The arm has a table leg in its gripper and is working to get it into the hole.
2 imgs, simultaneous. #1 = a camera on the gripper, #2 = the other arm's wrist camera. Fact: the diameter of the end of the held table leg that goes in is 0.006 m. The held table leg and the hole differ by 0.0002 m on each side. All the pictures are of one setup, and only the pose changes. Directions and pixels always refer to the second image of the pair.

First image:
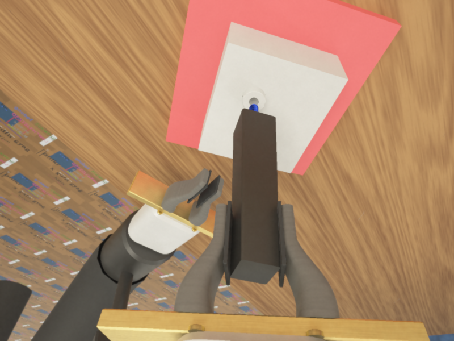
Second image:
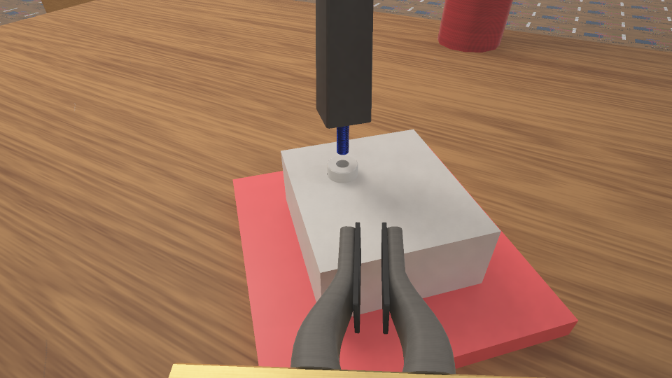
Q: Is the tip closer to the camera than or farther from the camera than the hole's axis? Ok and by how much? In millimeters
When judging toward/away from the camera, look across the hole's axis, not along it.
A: 0.0 mm
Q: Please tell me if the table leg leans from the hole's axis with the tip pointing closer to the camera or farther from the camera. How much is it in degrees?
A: 0.0 deg

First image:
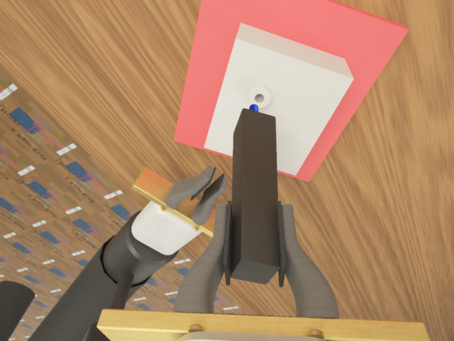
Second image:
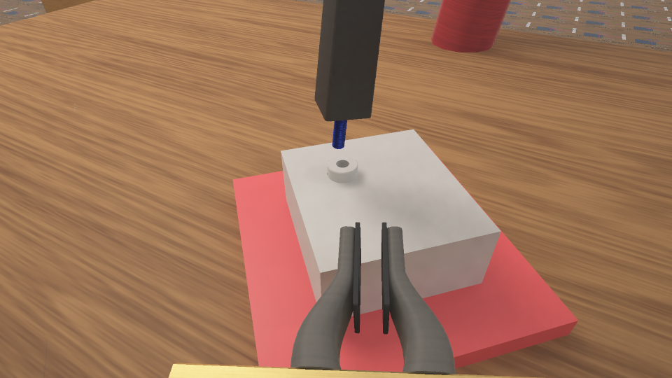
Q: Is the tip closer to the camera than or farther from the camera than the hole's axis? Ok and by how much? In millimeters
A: 2.2 mm closer
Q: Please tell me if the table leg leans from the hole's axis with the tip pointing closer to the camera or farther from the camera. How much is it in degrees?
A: 1.5 deg farther

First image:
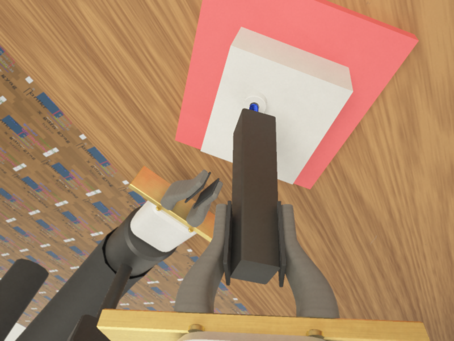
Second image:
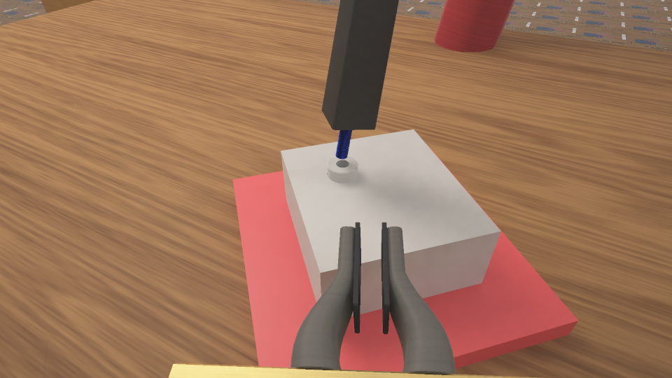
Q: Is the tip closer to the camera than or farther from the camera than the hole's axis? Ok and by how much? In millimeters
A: 1.2 mm farther
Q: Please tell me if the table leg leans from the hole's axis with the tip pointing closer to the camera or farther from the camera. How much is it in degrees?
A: 3.0 deg closer

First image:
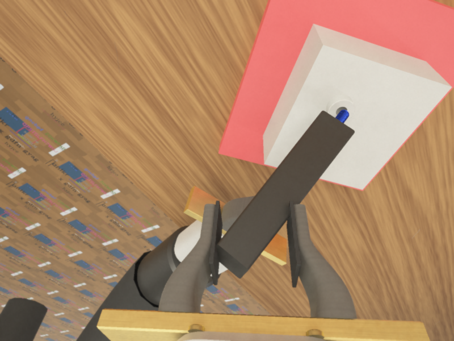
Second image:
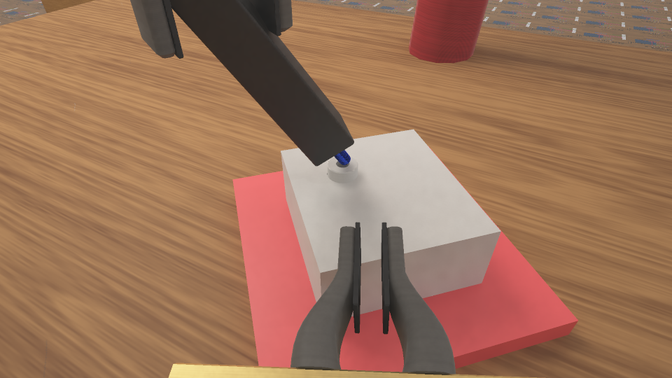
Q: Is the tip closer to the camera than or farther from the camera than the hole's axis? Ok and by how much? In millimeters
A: 0.4 mm farther
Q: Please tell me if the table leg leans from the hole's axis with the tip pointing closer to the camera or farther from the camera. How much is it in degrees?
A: 24.7 deg farther
